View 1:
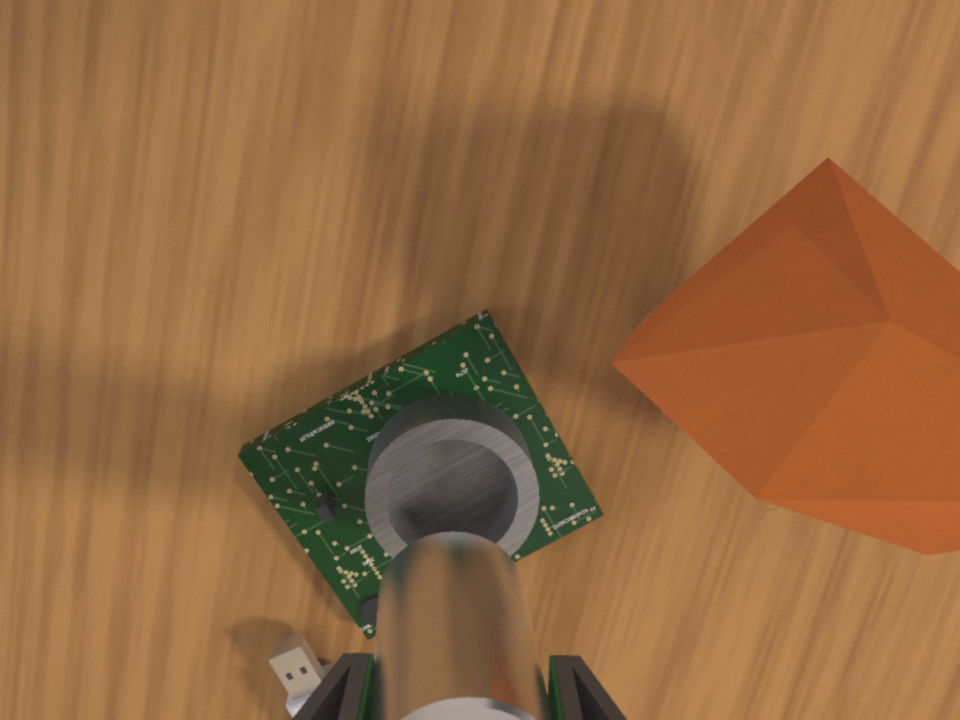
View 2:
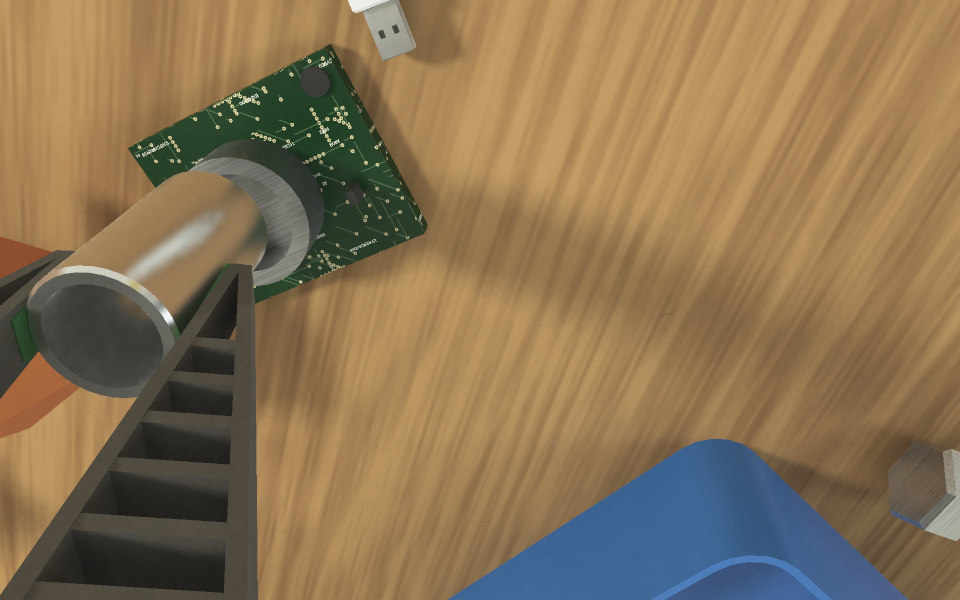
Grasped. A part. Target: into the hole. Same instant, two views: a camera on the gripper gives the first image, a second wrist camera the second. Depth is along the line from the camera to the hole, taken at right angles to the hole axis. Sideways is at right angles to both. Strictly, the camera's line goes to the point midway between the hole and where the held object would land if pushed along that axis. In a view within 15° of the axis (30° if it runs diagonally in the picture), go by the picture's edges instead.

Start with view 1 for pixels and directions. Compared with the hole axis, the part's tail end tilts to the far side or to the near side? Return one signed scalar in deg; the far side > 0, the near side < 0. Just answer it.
0.0
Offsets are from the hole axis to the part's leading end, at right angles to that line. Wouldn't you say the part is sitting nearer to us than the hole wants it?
No
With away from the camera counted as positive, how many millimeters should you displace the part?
-8.5 mm
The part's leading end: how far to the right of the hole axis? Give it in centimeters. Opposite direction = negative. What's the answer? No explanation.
-0.17
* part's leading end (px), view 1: [451, 597]
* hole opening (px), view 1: [452, 500]
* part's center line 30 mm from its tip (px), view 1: [459, 707]
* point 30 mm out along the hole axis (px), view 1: [460, 579]
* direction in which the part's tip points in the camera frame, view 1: [-0.07, -0.29, 0.95]
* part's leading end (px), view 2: [208, 227]
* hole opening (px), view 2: [240, 224]
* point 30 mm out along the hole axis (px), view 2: [191, 280]
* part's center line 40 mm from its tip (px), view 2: [118, 321]
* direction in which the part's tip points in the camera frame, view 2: [0.07, -0.49, 0.87]
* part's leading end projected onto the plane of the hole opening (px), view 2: [242, 192]
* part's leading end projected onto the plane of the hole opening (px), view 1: [447, 539]
